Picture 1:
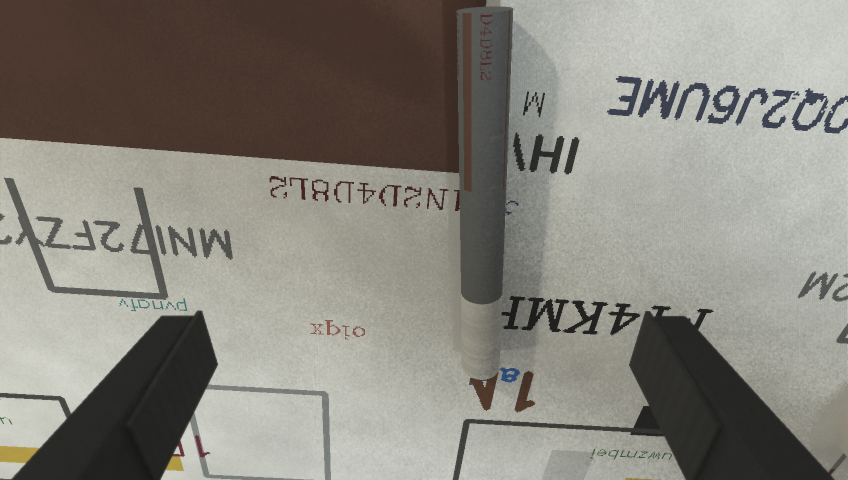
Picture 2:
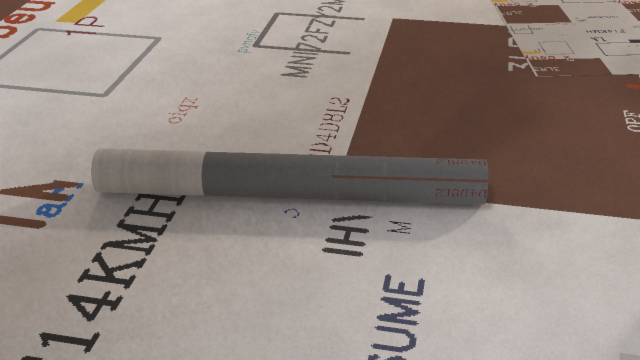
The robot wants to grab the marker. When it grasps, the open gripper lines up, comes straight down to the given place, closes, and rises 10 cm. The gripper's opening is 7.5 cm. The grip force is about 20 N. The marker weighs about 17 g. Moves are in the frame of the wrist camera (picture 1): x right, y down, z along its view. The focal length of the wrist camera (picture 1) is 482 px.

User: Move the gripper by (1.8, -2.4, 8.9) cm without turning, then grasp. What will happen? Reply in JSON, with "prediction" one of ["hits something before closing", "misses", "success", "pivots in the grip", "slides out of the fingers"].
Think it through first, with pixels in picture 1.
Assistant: Open fingertips: (368, 221) and (576, 221)
Their height above the table: 0.7 cm
Way in: clear.
The fingers overlap it by 0.9 cm from their tips.
Width at the pads: 1.5 cm
Once gripped, the pads press on it head-on.
Weight: about 17 g
Center of mass: (482, 225), 0.1 cm horizontally from the middle of where it's gripped
The pads can hold that.
Answer: {"prediction": "success"}

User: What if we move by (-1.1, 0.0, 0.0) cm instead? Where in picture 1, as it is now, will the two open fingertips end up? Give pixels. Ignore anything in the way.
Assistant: (150, 336) and (576, 337)
